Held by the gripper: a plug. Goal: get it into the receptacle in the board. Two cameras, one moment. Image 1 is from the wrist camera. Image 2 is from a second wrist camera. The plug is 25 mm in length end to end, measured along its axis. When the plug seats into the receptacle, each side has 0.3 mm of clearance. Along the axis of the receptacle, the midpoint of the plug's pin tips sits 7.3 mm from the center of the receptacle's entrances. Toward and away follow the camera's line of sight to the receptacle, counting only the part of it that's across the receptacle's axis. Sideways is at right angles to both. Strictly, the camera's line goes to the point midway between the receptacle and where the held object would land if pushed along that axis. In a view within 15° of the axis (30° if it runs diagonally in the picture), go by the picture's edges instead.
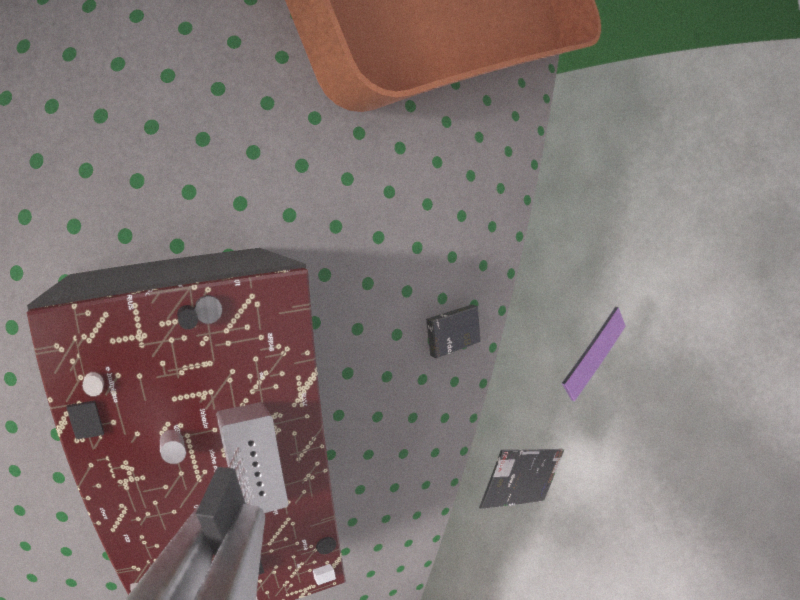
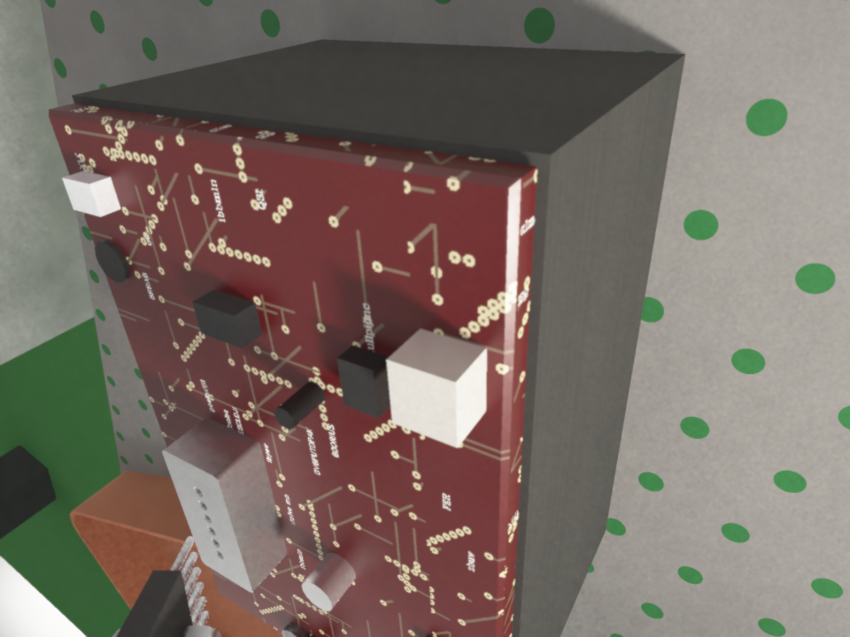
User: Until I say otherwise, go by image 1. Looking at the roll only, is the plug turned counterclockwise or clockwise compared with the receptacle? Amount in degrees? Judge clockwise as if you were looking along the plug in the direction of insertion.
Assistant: 1° counterclockwise
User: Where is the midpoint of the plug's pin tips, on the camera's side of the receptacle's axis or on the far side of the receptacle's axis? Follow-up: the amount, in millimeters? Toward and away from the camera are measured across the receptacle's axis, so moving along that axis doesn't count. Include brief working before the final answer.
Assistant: Image 1: leading end at (246, 474), receptacle at (256, 469)
Image 2: leading end at (198, 577), receptacle at (209, 524)
Let g be the gap along the axis, d the offset away from image 1's camera, and s the offset to the right in image 1
s ≈ -3.2 mm
In image 1 it looks 0.0 mm out along the axis: 0.55 g + 0.84 d + 0.02 s = 0.0
In image 2 it looks 7.0 mm out along the axis: 0.94 g - 0.22 d + 0.26 s = 7.0
Solving: g = 7.2 mm, d = -4.7 mm
=> 4.7 mm to the camera's side
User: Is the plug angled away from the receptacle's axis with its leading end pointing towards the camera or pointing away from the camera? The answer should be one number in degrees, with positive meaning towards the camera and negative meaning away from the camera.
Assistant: 5
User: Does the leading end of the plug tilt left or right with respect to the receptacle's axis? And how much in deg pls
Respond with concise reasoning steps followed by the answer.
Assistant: Leading end at (246, 474)
20 mm back along its center line: (224, 530)
If it were straight, that would be at (265, 517)
The difference has a component of 43.7 px left
At about 4.15 px/mm, that's 43.7 / 4.15 = 10.5 mm
Its tail end leans asin(10.5 / 20) = 32° that way, so its leading end points right
=> 32° right
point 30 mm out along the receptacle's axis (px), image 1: (287, 532)
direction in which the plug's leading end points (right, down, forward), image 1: [0.01, -0.38, 0.92]
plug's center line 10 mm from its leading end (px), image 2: (177, 624)
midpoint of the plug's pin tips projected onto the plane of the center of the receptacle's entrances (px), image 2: (228, 547)
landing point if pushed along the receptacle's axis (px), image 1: (240, 460)
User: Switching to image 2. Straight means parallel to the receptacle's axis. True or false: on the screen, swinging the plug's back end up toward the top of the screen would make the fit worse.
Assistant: False
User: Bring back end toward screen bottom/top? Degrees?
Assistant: Toward screen top, 17°
